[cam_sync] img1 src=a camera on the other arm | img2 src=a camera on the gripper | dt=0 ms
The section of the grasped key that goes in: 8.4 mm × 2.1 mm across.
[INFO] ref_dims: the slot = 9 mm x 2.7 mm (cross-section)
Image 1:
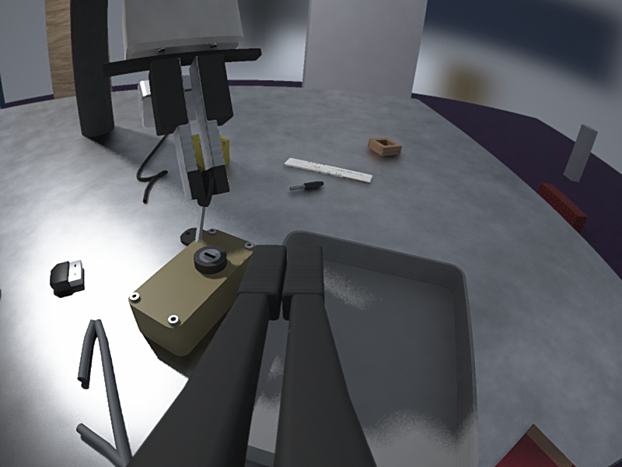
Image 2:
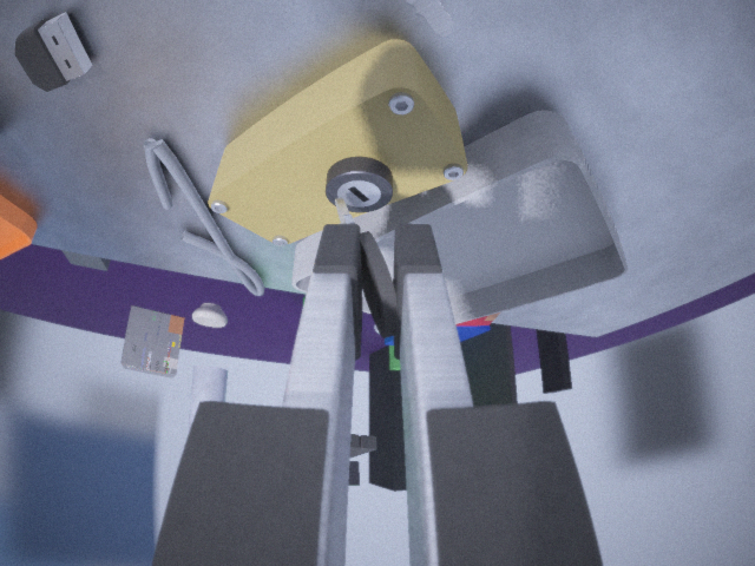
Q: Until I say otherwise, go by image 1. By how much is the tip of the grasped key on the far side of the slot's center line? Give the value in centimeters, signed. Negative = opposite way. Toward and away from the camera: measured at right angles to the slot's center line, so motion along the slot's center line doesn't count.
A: 0.56
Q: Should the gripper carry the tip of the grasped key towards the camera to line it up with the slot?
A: yes
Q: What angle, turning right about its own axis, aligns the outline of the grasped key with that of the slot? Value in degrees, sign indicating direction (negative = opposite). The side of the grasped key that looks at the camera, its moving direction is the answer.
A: 34
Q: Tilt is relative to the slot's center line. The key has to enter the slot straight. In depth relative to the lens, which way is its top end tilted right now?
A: Away from the lens
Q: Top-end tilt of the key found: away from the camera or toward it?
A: The top end is tilted 22° away from the camera.
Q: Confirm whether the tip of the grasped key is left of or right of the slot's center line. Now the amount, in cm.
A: 0.71 cm left
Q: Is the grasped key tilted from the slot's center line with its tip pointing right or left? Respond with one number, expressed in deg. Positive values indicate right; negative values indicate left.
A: -13
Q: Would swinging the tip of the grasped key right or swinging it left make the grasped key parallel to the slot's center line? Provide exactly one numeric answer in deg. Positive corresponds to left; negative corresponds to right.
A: -13
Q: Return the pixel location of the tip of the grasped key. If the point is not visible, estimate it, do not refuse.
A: [197, 242]
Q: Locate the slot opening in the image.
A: [209, 255]
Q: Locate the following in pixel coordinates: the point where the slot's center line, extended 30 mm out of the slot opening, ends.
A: [206, 217]
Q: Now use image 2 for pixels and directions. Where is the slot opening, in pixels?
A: [359, 194]
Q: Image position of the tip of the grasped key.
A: [338, 201]
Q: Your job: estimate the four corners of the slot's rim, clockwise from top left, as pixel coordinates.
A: [347, 188], [354, 186], [370, 199], [363, 202]
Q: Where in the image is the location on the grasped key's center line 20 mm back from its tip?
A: [356, 242]
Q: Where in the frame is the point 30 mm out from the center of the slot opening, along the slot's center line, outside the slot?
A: [356, 277]
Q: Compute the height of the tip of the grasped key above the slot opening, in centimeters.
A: 0.81
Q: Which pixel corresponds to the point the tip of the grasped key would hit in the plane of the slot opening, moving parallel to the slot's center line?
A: [340, 181]
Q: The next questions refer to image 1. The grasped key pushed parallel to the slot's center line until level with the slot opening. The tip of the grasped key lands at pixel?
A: [198, 251]
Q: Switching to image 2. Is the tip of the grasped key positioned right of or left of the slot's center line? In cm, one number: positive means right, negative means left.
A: -0.63
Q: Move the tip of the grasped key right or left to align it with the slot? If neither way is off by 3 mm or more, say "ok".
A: right
